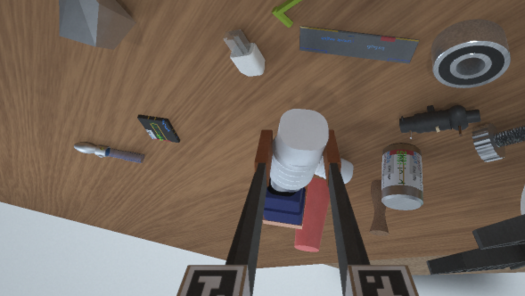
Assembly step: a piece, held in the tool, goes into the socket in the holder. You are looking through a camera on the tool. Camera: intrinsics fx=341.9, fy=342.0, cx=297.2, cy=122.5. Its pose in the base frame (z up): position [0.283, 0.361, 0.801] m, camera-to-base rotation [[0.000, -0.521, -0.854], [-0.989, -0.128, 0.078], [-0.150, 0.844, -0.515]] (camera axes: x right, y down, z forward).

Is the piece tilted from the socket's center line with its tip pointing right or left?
Left
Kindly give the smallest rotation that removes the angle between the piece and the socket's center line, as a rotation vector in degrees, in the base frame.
[0, -3, 9]
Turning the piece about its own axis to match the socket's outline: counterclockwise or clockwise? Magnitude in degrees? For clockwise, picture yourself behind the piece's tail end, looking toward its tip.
9° clockwise
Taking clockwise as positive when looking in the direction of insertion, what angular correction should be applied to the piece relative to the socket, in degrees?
9°
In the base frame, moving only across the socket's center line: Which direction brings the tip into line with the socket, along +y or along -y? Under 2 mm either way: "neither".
+y
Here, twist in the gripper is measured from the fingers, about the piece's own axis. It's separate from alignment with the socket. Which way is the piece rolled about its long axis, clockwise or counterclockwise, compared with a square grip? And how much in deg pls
0°
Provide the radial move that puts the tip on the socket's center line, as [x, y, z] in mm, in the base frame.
[0.0, 3.1, -0.3]
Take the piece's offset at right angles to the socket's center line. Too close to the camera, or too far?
Too close.
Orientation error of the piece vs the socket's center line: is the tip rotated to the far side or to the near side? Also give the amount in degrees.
1° to the near side
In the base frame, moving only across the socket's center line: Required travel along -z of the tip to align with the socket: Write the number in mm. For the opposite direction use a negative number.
0
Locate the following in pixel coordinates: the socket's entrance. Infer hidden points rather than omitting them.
x=282, y=186
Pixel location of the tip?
x=286, y=182
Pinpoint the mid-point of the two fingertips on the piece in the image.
x=297, y=140
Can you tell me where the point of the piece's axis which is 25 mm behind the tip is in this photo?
x=291, y=166
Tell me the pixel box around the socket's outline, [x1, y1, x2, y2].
[266, 176, 297, 196]
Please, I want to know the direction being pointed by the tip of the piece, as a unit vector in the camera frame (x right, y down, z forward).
[-0.16, 0.54, 0.83]
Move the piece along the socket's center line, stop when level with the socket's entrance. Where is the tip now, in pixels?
x=286, y=187
